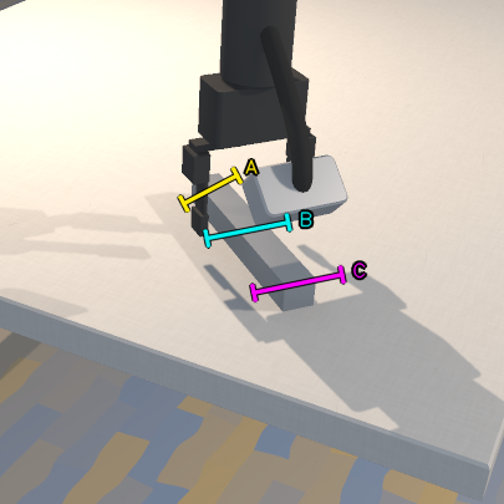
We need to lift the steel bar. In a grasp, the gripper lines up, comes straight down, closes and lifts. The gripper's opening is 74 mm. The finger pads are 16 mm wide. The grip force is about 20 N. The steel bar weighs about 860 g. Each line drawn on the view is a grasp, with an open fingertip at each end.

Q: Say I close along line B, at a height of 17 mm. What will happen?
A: It's held firmly, and lifts cleanly.
